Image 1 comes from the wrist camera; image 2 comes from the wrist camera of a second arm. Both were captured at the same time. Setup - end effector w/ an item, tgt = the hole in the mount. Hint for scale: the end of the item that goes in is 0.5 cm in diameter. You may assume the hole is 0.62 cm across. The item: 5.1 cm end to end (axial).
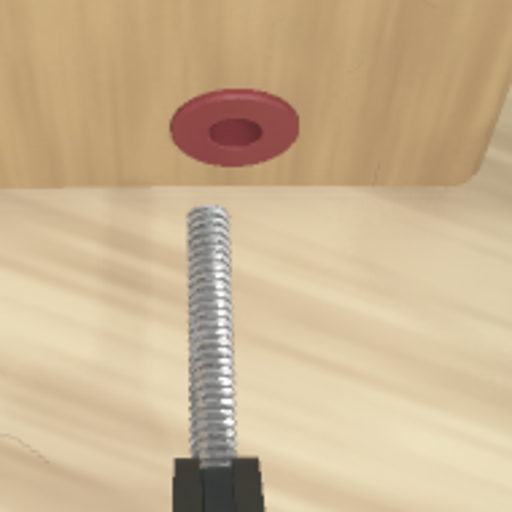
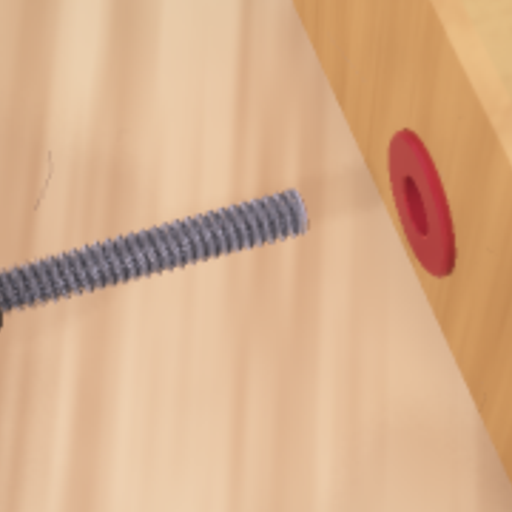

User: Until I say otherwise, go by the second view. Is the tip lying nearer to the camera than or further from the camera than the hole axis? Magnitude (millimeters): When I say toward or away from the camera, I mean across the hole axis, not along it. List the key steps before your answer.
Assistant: The second view: tip at [300, 211], hole at [414, 206]
The first view: tip at [208, 215], hole at [235, 134]
Let g be the gap along the axis, d the offset away from the second view's camera, and s the offset downward in the second view
s ≈ -2.9 mm
In the second view it looks 10.9 mm out along the axis: 0.96 g + 0.26 d = 10.9
In the first view it looks -3.4 mm across the axis (right is positive): -0.54 d + 0.84 s = -3.4
Solving: g = 10.9 mm, d = 1.8 mm
Answer: further, 1.8 mm
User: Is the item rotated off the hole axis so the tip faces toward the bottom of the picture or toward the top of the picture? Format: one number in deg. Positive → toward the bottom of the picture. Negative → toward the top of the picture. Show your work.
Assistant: Tip at [300, 211]
20 mm back along its center line: [106, 263]
If it were straight, that would be at [107, 270]
The difference has a component of 6.5 px toward the top of the picture
At about 10.43 px/mm, that's 6.5 / 10.43 = 0.6 mm
Its rear end leans asin(0.6 / 20) = 2° that way, so its tip points toward the bottom of the picture
Answer: +2
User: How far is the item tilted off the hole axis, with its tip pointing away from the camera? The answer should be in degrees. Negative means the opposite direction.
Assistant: +3
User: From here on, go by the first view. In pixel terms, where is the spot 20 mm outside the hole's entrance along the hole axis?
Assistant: [240, 286]
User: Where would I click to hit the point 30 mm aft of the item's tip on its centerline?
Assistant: [213, 462]
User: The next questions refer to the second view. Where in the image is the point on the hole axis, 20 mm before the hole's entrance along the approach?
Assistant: [224, 265]
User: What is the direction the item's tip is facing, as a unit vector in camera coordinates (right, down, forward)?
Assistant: [0.94, -0.28, 0.21]
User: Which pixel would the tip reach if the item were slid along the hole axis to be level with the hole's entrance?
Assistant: [402, 179]
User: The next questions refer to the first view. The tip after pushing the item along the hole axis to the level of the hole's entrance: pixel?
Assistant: [206, 135]
